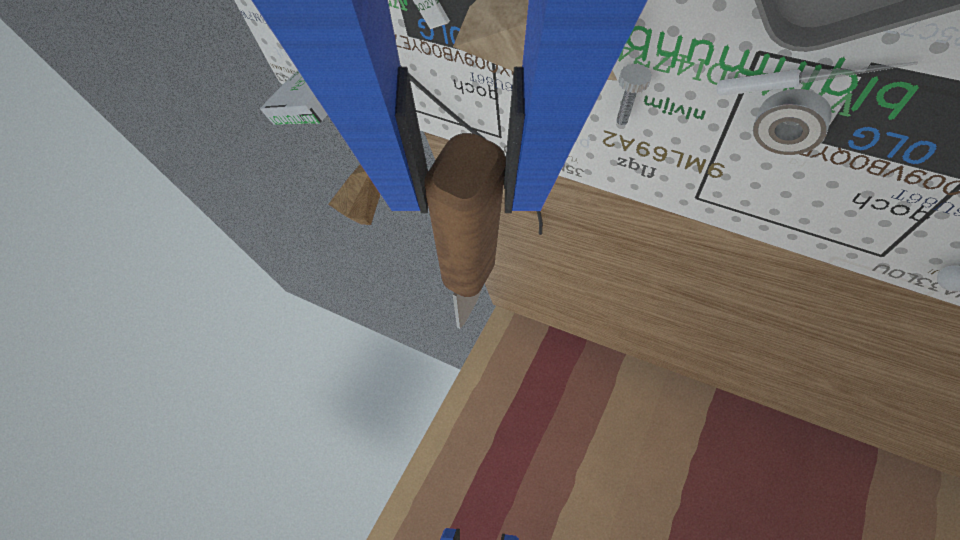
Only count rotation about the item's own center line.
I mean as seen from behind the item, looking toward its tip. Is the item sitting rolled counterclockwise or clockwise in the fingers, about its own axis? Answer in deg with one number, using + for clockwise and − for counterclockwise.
28
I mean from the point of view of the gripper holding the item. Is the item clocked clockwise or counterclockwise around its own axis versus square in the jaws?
Clockwise
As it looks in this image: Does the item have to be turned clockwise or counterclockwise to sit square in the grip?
Counterclockwise
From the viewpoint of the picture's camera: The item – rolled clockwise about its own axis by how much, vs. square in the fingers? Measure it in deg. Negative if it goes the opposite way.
28
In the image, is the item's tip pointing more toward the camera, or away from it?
Away
